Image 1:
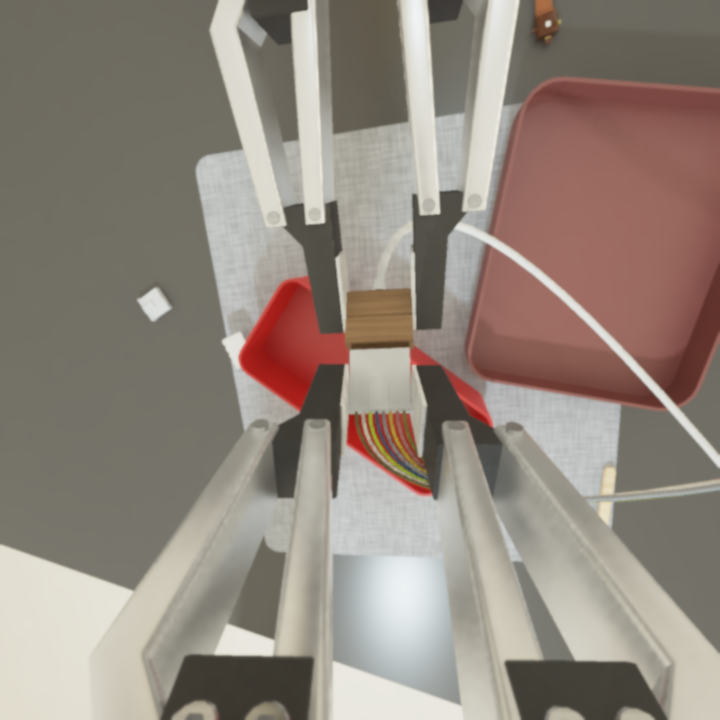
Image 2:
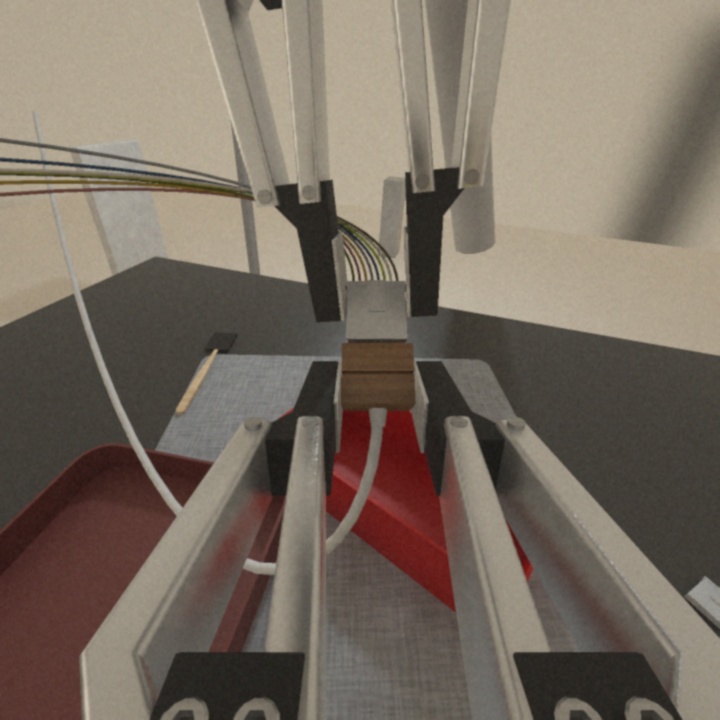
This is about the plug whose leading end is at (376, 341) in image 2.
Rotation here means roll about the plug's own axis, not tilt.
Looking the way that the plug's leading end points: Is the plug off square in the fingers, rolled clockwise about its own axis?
No

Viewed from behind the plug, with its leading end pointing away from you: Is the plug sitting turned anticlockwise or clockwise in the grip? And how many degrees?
Anticlockwise, 7°

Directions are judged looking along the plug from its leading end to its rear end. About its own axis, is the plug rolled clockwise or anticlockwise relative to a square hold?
Clockwise

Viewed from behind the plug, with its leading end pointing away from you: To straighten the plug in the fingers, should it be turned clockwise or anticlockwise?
Clockwise

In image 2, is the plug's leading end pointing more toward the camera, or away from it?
Toward
